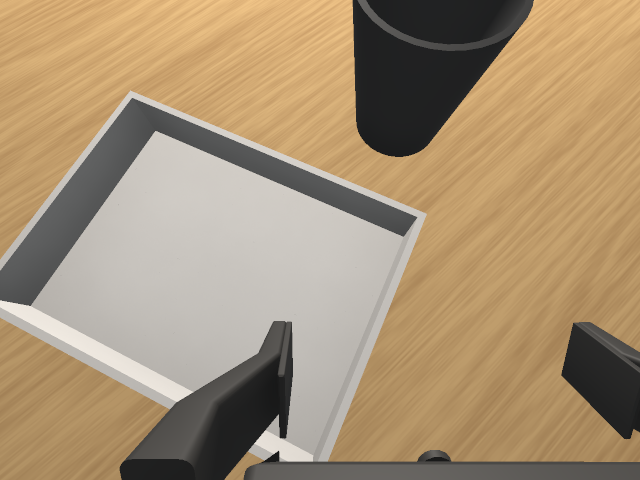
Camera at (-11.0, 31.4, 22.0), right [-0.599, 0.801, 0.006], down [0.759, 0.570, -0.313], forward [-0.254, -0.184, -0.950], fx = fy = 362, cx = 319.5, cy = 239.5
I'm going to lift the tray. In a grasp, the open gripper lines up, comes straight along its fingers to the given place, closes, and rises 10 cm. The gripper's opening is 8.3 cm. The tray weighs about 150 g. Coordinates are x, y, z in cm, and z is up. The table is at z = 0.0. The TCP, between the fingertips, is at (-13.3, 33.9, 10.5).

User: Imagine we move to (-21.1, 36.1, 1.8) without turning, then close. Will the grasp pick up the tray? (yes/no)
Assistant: no

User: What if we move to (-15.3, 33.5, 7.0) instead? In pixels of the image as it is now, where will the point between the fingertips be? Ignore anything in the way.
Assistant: (420, 302)

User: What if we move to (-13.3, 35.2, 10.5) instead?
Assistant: (465, 375)
